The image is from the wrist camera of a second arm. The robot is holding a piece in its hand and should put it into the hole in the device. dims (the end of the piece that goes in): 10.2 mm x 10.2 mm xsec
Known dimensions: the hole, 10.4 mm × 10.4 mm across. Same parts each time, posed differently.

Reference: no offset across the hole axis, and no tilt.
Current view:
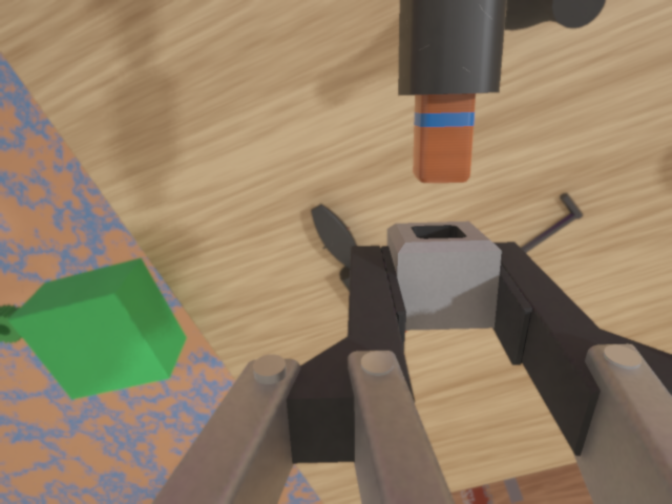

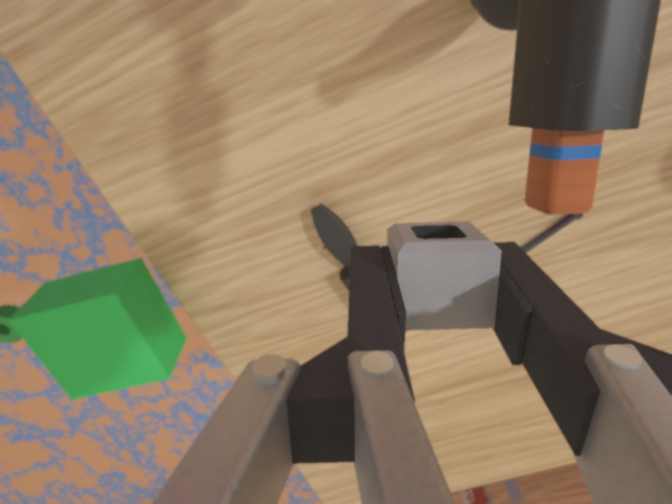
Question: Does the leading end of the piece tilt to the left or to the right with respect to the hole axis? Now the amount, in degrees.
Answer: 0°
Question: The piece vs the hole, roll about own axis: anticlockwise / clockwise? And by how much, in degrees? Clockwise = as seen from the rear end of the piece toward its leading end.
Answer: Anticlockwise, 7°
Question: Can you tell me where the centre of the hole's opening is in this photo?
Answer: [437, 231]

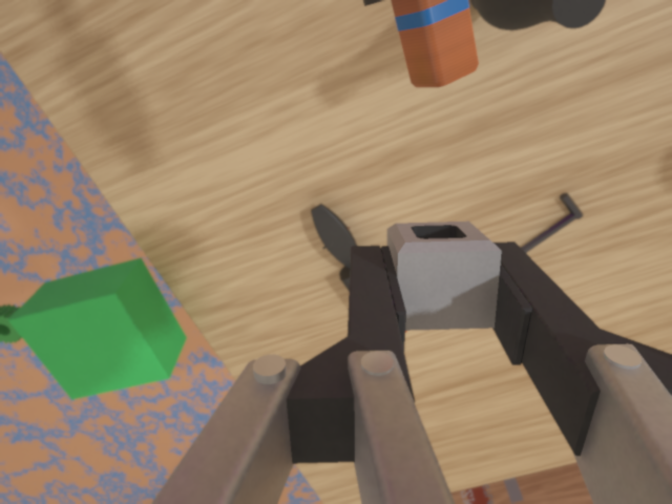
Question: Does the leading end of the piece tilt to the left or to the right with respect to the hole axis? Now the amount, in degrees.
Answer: Right, 14°
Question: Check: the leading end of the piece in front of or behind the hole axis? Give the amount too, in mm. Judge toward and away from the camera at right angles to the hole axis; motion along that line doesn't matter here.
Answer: In front, 0.1 mm
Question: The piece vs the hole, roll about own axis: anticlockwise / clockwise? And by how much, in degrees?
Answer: Anticlockwise, 25°
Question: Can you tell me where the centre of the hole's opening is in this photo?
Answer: [437, 231]

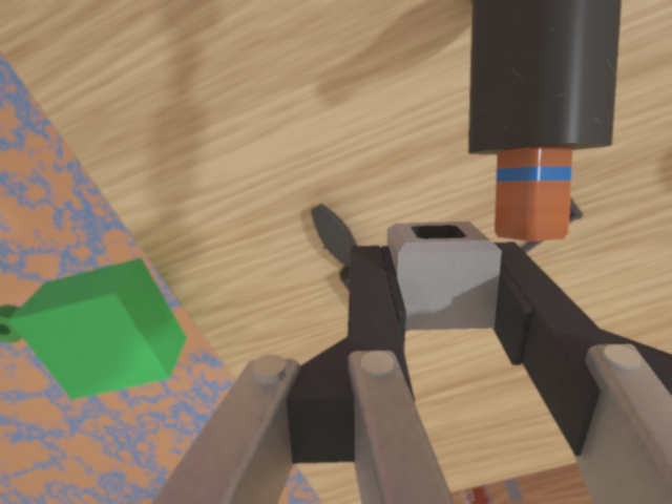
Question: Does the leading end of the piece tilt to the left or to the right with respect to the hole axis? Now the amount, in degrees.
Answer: Right, 3°
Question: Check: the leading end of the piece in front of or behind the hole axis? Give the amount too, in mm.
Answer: In front, 4.7 mm
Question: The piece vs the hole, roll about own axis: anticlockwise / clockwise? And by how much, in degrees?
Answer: Anticlockwise, 23°
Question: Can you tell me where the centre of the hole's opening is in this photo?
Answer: [437, 231]

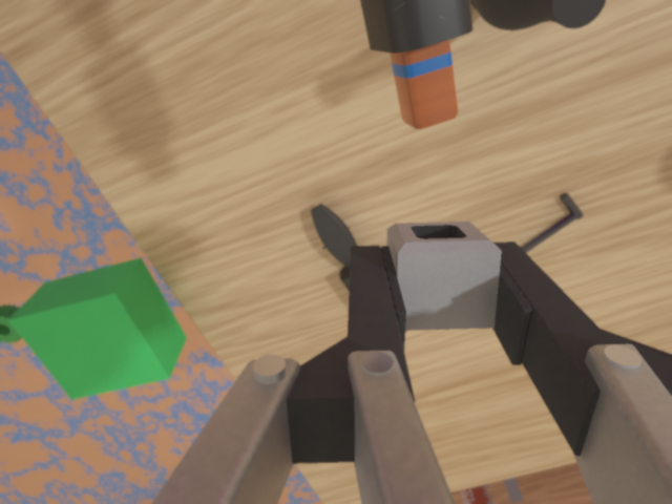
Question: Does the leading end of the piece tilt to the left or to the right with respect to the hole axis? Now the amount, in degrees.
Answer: Right, 11°
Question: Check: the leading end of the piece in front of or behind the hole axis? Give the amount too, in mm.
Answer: Behind, 10.2 mm
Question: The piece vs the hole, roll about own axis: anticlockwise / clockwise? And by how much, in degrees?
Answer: Anticlockwise, 10°
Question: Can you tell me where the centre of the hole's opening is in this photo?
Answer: [437, 231]

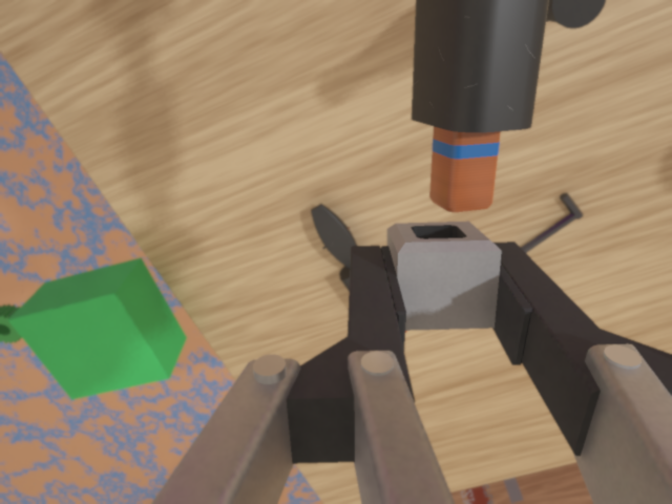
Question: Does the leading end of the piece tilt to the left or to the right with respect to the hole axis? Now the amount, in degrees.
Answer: Left, 1°
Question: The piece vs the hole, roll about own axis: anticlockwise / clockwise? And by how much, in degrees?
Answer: Anticlockwise, 15°
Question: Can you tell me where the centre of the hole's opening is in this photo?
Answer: [437, 231]

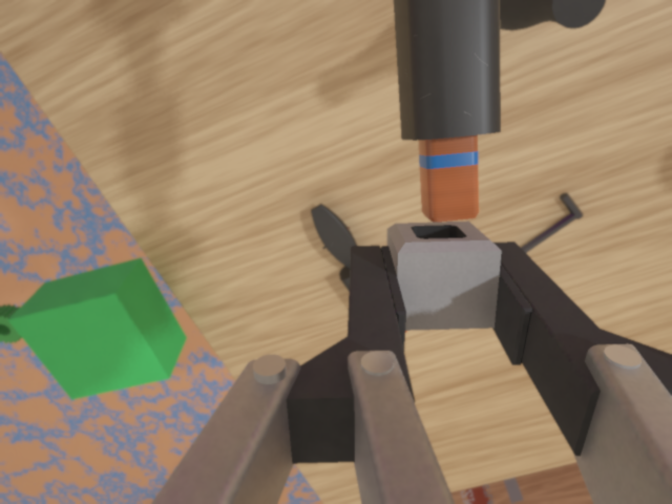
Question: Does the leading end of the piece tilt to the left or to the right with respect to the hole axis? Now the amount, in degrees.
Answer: Right, 5°
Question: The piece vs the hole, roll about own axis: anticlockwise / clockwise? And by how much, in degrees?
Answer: Anticlockwise, 1°
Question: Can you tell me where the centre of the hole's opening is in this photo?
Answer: [437, 231]
